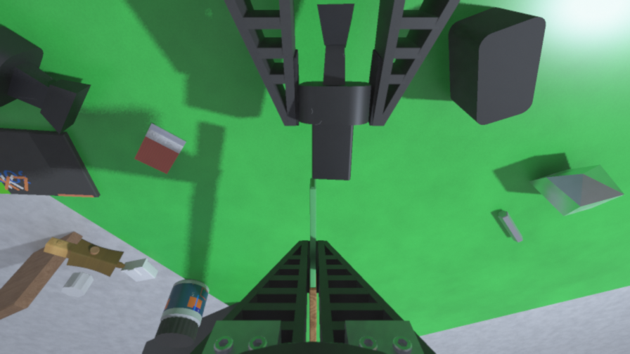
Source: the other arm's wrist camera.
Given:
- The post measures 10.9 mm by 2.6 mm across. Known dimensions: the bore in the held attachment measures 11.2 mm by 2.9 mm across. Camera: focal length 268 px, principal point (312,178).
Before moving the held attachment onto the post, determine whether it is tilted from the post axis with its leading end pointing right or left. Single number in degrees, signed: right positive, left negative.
0
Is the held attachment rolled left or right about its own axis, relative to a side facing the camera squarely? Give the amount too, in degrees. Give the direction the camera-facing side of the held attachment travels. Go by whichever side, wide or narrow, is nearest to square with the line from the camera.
left, 2°
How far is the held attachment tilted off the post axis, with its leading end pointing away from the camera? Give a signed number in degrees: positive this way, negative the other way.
0
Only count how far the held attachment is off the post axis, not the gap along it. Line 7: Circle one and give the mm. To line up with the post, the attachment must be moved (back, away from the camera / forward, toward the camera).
Back, away from the camera, 1.7 mm
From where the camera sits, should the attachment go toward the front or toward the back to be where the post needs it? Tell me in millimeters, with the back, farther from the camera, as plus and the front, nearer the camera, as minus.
+1.7 mm
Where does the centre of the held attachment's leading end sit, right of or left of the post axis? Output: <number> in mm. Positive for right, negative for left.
7.9
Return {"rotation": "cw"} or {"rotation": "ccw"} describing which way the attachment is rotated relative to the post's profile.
{"rotation": "cw"}
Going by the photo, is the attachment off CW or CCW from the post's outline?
It's off 6° CW.
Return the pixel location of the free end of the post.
(312,182)
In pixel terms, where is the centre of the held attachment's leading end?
(332,169)
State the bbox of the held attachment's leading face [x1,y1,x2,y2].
[311, 159, 350, 180]
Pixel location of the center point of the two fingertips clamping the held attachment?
(333,119)
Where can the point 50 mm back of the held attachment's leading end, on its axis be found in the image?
(336,29)
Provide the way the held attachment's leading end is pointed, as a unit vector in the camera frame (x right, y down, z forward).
[0.00, 0.92, 0.39]
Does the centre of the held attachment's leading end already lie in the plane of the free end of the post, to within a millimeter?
no
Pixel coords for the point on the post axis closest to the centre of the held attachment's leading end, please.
(312,167)
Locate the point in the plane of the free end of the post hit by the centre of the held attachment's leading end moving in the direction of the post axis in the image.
(331,184)
